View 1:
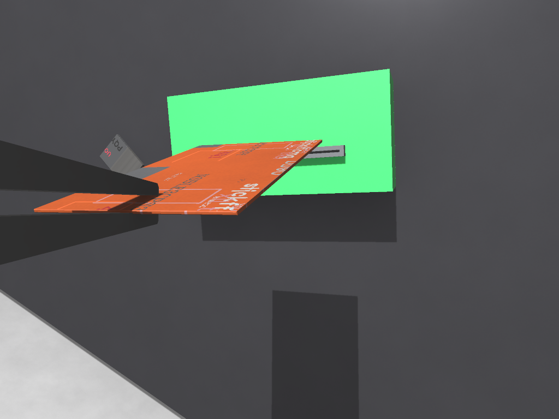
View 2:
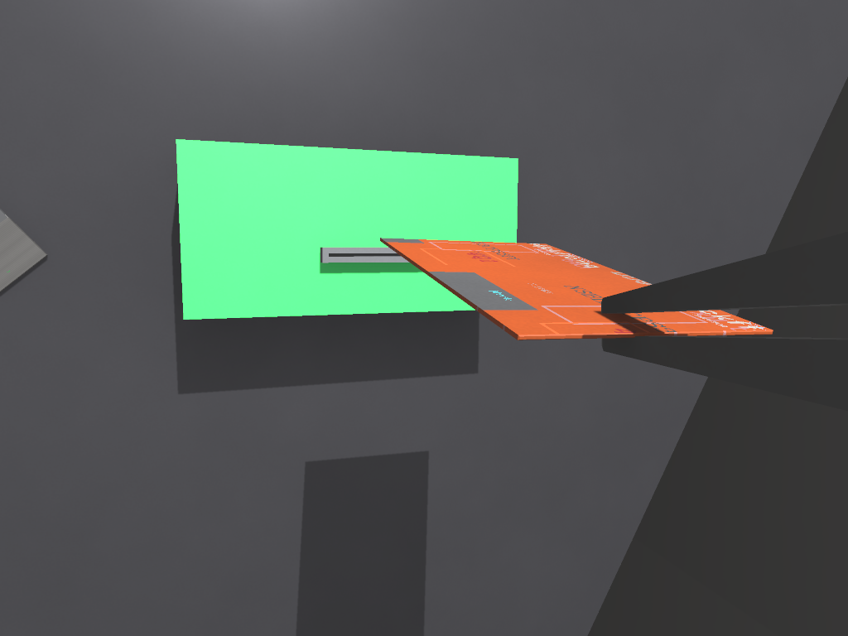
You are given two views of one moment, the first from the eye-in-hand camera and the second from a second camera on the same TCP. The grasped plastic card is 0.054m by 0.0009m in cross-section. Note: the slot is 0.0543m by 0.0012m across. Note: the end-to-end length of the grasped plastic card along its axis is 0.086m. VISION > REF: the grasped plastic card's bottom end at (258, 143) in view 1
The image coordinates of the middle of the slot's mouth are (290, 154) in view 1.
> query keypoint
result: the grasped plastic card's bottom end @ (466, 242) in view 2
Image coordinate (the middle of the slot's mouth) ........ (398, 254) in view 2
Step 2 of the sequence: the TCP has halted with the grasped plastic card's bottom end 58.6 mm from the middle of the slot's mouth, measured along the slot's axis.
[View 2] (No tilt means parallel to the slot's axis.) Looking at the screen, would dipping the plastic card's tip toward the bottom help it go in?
Yes
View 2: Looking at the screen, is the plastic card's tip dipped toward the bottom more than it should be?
No
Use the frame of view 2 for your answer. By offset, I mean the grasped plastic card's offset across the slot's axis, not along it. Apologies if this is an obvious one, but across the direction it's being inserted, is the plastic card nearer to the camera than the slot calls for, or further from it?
further
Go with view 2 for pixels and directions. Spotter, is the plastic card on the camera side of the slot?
No
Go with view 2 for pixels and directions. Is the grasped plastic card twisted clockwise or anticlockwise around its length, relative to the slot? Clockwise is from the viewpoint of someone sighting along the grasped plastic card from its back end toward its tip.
clockwise
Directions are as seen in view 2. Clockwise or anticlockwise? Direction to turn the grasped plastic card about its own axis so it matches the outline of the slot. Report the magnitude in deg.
1.6° anticlockwise
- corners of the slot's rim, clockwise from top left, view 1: (247, 155), (337, 149), (337, 152), (247, 157)
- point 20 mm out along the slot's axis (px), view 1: (279, 154)
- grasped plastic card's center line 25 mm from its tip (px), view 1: (234, 156)
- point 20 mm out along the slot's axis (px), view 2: (414, 255)
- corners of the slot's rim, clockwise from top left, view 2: (331, 253), (460, 253), (460, 256), (331, 256)
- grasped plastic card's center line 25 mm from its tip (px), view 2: (503, 260)
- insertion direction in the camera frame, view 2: [-0.33, -0.10, 0.94]
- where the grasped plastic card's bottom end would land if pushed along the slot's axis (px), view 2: (407, 244)
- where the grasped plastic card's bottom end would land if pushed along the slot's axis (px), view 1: (297, 146)
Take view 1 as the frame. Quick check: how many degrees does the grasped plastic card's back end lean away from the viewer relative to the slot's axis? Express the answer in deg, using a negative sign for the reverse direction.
-1.1
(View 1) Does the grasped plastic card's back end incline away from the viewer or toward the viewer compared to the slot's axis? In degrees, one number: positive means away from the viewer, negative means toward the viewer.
-1.1
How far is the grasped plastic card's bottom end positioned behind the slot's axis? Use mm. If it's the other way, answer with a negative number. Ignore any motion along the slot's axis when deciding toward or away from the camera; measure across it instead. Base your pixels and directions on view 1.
-3.5
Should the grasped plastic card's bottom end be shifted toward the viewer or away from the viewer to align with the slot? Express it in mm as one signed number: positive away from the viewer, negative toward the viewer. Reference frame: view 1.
+3.5
